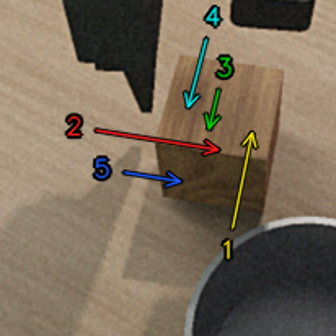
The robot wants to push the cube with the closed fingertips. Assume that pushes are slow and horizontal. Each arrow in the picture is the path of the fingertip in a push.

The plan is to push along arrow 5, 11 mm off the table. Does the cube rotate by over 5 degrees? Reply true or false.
true
